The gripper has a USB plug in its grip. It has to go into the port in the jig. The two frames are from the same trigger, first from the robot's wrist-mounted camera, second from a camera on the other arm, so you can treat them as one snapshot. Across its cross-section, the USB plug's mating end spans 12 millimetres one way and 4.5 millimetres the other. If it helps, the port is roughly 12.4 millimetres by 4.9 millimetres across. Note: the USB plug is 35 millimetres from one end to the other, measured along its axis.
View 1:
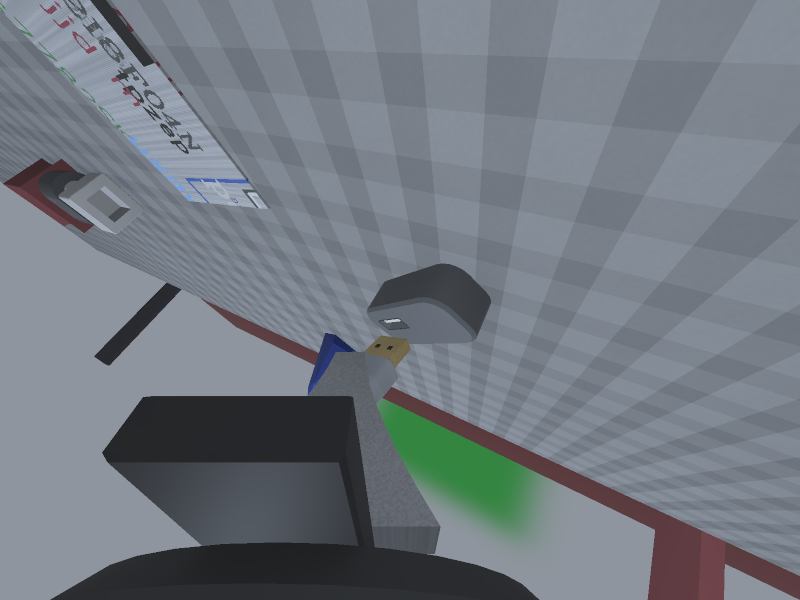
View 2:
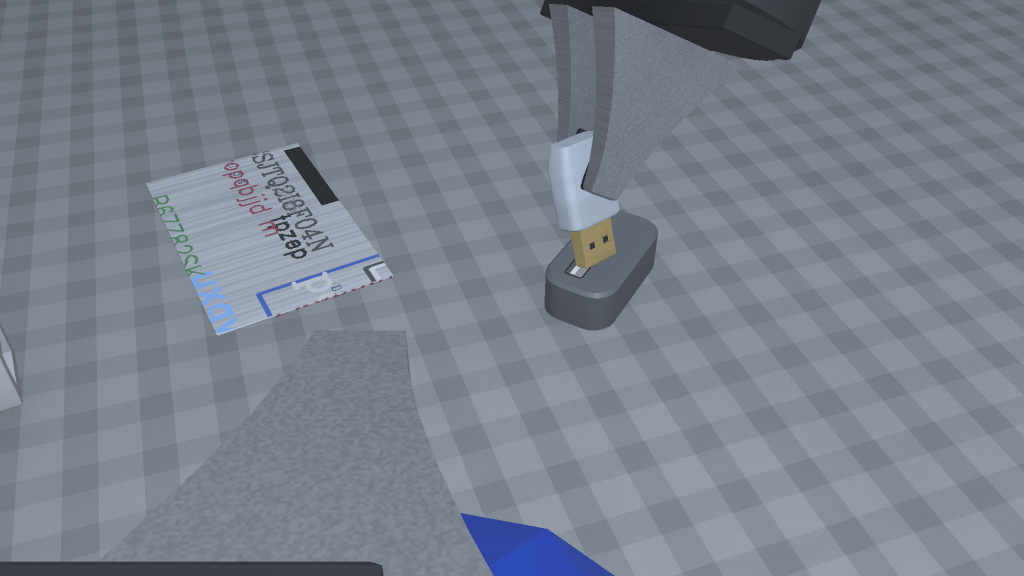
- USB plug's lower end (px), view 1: [395, 342]
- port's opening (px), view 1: [393, 324]
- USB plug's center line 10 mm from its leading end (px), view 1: [378, 360]
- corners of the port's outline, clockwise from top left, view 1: [379, 321], [398, 318], [409, 327], [388, 329]
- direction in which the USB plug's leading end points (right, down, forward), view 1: [0.55, -0.51, 0.66]
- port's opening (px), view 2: [582, 263]
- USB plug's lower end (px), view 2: [596, 260]
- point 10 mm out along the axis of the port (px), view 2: [584, 235]
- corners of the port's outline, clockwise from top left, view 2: [584, 248], [599, 254], [580, 277], [565, 272]
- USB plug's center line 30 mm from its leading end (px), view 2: [578, 157]
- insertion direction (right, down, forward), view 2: [-0.01, 0.76, 0.65]
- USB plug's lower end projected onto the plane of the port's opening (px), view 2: [595, 271]
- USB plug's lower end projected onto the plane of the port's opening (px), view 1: [400, 332]
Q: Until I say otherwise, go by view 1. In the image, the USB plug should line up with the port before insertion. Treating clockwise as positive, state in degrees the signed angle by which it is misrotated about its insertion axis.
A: +18°
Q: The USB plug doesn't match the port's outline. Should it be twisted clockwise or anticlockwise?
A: anticlockwise
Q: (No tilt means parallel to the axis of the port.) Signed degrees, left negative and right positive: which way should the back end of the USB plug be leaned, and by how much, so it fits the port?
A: +12°
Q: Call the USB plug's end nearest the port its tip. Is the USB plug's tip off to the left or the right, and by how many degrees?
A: The right, 12°
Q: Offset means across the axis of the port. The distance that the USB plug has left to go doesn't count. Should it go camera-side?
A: Yes.
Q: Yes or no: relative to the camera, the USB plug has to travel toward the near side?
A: Yes
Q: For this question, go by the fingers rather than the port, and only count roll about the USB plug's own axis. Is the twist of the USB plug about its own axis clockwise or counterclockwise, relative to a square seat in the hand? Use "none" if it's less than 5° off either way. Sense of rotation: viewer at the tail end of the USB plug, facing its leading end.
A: counterclockwise
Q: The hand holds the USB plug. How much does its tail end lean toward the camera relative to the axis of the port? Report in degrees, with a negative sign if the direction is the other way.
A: 18
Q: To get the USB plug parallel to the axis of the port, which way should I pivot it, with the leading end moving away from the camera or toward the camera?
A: toward
